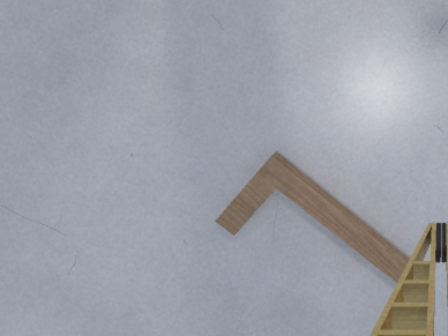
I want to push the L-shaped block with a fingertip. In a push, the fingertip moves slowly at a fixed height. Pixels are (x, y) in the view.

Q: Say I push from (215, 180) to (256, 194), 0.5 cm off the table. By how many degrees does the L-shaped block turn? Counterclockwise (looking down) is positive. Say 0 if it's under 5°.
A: 0

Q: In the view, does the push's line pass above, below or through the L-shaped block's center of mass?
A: Through it

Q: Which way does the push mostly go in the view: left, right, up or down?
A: right
